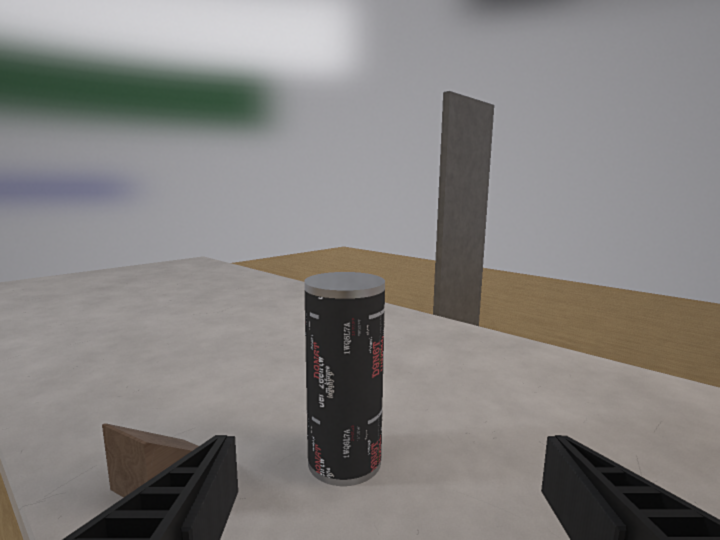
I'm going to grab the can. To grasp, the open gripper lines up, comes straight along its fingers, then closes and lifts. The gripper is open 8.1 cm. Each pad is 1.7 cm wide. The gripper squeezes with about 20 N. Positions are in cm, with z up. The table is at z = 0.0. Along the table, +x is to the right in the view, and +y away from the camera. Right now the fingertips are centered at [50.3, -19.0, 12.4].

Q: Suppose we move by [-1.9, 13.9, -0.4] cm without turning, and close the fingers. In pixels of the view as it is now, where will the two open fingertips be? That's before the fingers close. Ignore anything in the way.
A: [272, 314] and [409, 314]

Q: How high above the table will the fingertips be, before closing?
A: 12.1 cm

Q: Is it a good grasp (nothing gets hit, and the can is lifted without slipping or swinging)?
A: No
